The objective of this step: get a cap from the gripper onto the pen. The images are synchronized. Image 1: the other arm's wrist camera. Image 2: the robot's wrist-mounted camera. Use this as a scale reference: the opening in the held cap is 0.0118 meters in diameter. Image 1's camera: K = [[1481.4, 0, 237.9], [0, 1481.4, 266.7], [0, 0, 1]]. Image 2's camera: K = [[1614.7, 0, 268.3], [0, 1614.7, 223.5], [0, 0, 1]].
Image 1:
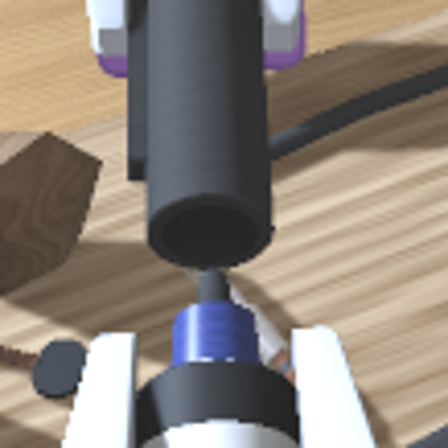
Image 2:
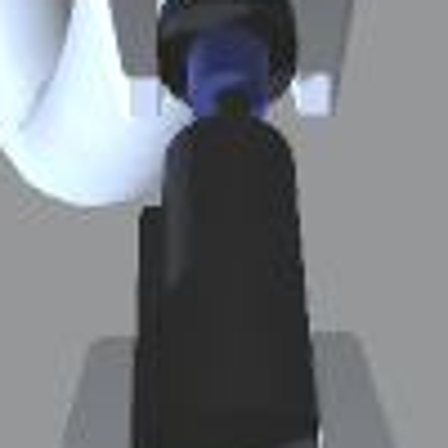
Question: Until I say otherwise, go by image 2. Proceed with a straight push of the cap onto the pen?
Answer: Yes. It's lined up and straight, so guide it straight on.
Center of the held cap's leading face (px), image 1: [209, 235]
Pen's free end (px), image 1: [213, 277]
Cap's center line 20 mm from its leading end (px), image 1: [206, 110]
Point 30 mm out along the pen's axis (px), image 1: [208, 87]
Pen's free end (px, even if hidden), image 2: [230, 135]
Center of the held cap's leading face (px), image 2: [228, 165]
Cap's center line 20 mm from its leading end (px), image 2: [232, 274]
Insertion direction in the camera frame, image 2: [-0.04, -0.63, 0.78]
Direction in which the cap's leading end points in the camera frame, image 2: [-0.04, -0.63, 0.78]
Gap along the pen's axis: 6.3 mm
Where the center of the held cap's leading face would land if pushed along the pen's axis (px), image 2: [227, 134]
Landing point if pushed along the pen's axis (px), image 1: [211, 277]
